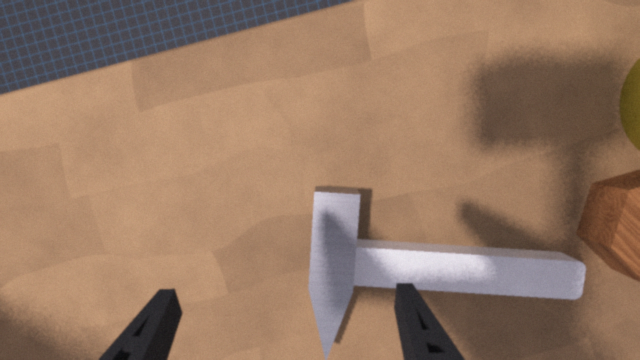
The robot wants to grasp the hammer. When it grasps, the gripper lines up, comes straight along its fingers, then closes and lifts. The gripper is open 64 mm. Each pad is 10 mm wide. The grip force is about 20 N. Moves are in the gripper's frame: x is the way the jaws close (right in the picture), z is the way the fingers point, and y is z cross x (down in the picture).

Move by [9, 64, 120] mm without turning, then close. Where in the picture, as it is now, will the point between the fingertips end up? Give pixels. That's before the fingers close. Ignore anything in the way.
[320, 222]

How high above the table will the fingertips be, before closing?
20 mm

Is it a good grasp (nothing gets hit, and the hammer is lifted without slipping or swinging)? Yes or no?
Yes

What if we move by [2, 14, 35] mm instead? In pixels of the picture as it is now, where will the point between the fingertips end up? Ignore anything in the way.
[300, 254]
